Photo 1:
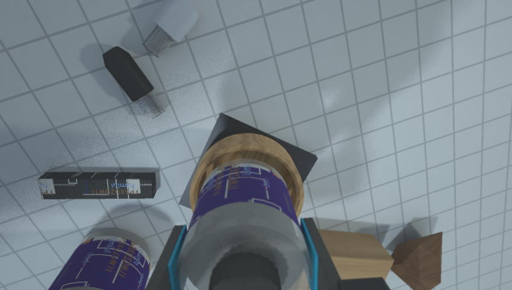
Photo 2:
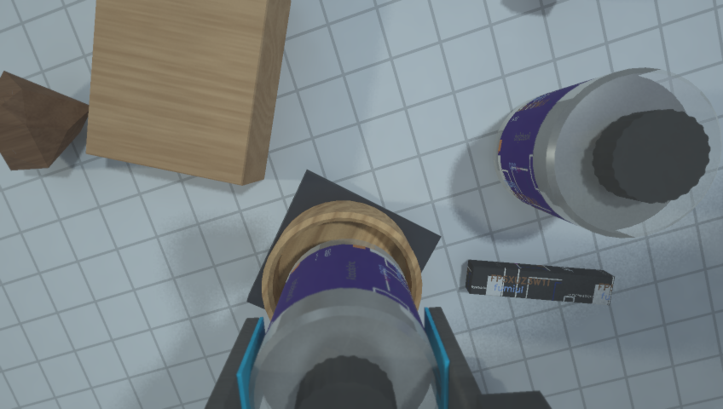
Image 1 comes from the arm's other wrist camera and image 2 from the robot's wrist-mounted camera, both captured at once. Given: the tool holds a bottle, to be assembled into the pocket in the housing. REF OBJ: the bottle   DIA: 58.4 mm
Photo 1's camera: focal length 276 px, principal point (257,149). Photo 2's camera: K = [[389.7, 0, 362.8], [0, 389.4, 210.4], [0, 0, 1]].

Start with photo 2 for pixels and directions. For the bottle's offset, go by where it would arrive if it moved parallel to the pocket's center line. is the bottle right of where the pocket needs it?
yes
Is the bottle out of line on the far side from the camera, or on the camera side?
On the far side from the camera, 1.8 mm.
